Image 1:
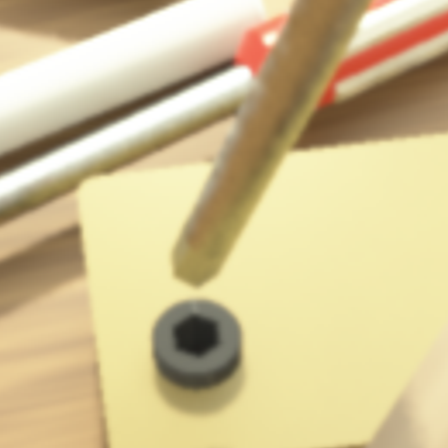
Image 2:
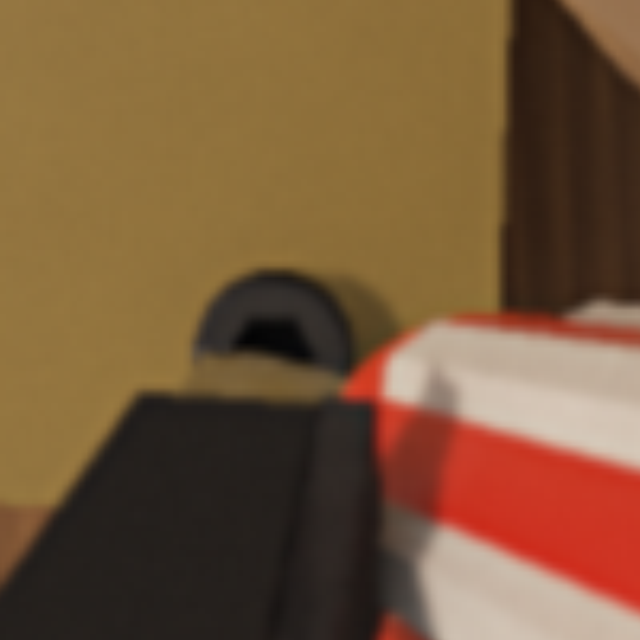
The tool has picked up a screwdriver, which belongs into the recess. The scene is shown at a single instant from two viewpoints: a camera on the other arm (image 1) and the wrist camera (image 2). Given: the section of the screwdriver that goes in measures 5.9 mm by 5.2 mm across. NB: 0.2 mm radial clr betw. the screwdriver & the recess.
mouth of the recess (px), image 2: (271,357)
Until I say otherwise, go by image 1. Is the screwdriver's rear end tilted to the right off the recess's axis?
yes
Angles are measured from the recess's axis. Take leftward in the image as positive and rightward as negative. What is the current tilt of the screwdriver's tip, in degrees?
12°
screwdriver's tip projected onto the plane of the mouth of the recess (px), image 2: (239,352)
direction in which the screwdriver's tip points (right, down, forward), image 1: [-0.21, 0.24, 0.95]
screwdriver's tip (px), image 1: (193,265)
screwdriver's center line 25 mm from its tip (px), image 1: (241,174)
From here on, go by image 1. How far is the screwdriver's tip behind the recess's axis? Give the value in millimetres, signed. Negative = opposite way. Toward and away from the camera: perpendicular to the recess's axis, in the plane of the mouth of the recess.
2.1
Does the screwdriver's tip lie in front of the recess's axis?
no
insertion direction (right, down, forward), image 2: [-0.01, -0.11, 0.99]
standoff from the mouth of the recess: 11.5 mm
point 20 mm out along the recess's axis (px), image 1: (190,238)
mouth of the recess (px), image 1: (196,335)
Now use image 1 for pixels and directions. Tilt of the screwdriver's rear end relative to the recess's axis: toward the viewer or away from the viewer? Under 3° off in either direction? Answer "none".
toward
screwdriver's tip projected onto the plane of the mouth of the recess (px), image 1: (196,319)
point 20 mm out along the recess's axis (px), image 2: (243,434)
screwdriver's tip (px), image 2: (222,394)
